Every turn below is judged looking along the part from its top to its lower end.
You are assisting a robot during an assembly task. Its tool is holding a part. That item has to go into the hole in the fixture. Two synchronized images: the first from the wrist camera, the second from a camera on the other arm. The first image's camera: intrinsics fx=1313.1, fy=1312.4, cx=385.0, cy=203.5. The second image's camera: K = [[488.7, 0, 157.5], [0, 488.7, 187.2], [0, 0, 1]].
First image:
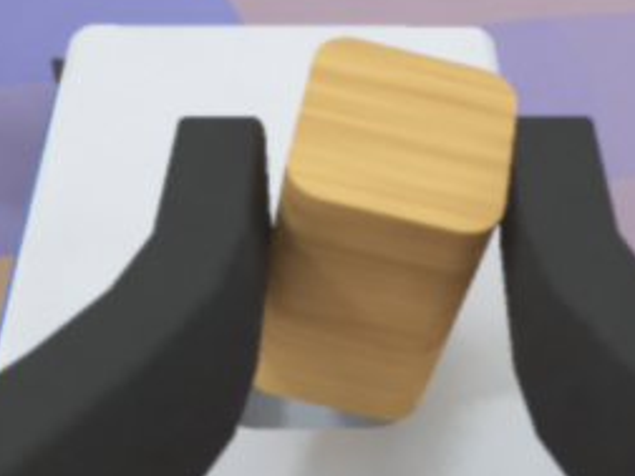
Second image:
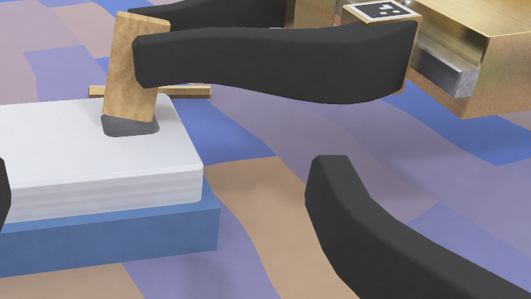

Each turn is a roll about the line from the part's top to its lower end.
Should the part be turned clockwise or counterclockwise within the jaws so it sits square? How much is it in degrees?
Counterclockwise, 9 deg
